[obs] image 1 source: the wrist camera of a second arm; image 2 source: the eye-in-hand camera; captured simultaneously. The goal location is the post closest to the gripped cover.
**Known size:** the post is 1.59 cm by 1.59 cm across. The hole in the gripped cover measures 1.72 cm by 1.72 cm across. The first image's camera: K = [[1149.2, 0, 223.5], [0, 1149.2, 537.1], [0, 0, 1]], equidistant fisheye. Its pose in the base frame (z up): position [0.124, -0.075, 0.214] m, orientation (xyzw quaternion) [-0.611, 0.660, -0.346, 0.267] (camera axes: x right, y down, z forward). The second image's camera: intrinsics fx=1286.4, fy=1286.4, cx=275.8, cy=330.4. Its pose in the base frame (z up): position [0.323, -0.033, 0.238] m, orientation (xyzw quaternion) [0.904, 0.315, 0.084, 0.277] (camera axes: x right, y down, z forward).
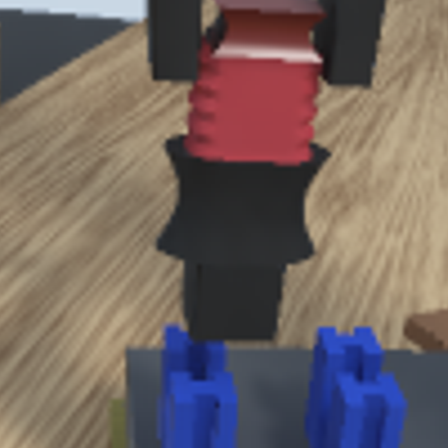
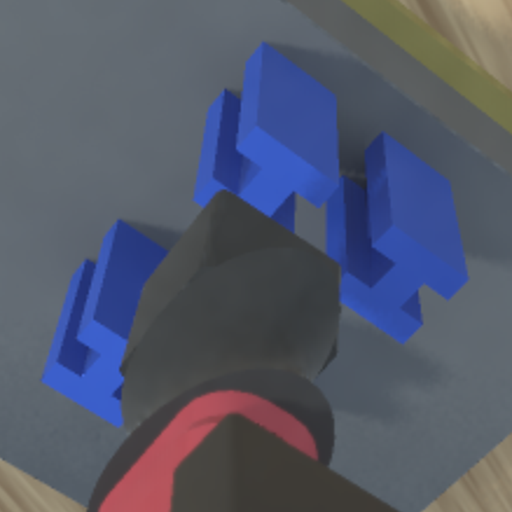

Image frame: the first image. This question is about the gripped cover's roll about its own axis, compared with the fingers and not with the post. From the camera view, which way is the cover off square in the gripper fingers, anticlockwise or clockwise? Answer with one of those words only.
anticlockwise
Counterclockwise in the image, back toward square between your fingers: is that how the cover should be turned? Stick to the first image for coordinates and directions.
No
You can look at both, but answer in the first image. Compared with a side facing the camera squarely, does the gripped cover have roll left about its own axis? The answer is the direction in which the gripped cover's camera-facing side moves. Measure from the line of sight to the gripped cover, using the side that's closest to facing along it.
no
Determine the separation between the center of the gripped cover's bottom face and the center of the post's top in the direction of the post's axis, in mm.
19.2
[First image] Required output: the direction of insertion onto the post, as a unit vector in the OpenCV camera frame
[-0.07, 0.78, 0.62]
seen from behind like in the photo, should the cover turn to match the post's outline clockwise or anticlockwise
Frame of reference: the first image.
clockwise
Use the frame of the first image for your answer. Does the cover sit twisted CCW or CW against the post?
It sits twisted 2° CCW.
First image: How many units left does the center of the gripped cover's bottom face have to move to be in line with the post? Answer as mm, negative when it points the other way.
4.5
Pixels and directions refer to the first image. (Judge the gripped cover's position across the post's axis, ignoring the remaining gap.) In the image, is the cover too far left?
No
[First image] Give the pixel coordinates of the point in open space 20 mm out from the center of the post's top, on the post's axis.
(208,318)
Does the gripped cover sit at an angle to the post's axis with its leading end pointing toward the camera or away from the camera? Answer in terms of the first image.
away
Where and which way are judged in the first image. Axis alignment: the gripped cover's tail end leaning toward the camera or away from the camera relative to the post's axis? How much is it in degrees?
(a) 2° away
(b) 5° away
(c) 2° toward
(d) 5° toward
c
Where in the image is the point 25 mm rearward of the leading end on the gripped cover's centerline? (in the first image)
(237,230)
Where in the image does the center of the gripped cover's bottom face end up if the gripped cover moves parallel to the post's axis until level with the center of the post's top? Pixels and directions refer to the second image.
(247,213)
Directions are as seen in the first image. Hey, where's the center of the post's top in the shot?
(203,387)
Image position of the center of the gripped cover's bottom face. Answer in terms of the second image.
(241,278)
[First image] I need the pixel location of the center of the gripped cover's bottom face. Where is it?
(226,321)
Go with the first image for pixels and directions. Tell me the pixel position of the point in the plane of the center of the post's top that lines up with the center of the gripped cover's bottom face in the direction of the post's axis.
(221,387)
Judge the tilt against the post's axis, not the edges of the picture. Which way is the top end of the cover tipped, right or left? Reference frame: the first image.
It's tipped right.
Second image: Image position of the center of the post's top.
(265,193)
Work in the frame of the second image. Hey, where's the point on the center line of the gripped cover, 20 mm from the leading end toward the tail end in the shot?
(227,358)
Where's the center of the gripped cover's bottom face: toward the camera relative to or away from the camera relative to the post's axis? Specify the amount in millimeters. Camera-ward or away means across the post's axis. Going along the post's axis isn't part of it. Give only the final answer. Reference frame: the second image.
3.7 mm away
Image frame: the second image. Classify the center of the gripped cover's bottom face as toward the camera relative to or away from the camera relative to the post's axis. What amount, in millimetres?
3.7 mm away
